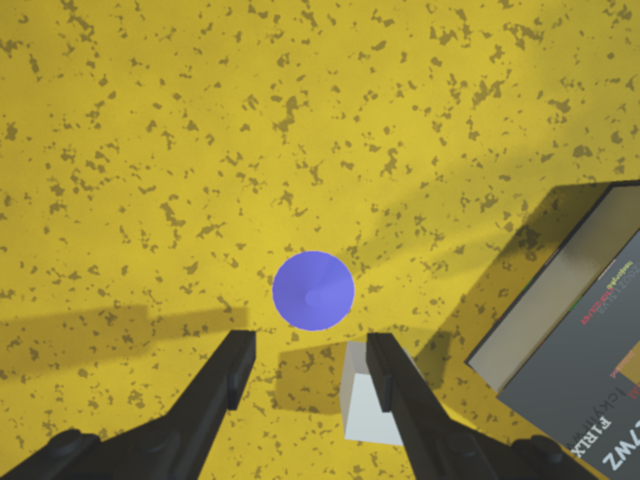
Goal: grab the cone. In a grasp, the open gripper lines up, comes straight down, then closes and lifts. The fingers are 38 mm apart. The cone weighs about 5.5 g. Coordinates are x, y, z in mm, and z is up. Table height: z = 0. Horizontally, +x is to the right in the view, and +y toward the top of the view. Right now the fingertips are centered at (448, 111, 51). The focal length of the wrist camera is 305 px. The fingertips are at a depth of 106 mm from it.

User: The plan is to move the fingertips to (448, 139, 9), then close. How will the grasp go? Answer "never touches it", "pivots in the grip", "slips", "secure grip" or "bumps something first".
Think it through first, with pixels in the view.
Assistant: Open fingertips: (273, 247) and (352, 249)
Their height above the table: 9 mm
Way in: clear.
Between the pads: nothing. They close 7 mm short of it.
Answer: never touches it

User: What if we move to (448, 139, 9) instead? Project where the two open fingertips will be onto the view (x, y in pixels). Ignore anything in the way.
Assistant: (272, 248) and (352, 250)

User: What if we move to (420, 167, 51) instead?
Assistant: (166, 182) and (284, 186)
